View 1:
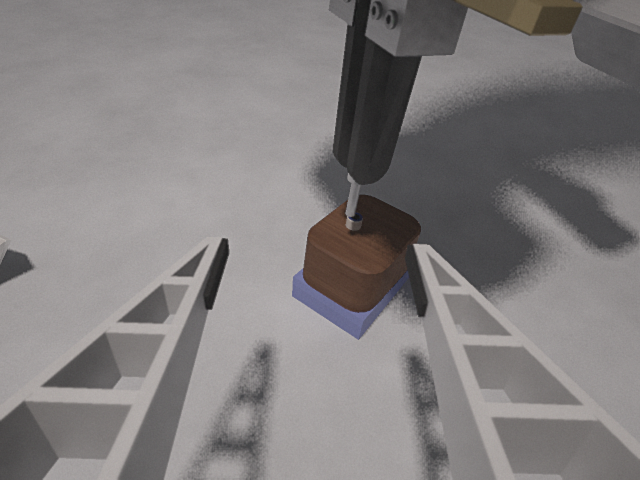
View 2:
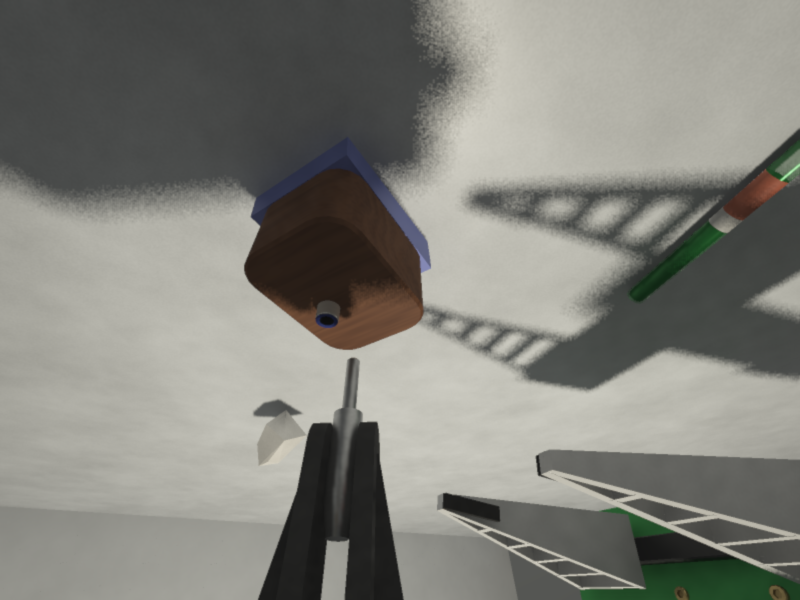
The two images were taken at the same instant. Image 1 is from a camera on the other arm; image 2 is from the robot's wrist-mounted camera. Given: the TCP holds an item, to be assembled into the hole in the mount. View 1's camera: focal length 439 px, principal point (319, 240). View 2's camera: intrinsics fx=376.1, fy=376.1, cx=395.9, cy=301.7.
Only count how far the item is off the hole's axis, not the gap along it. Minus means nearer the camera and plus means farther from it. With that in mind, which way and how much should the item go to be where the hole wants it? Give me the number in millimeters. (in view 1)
+11 mm
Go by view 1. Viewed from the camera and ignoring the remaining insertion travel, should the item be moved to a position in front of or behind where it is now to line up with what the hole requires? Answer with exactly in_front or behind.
behind
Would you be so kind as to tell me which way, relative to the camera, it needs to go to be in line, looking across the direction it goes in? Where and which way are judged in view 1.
Away from the camera
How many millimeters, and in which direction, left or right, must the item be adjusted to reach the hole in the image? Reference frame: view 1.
2 mm, right
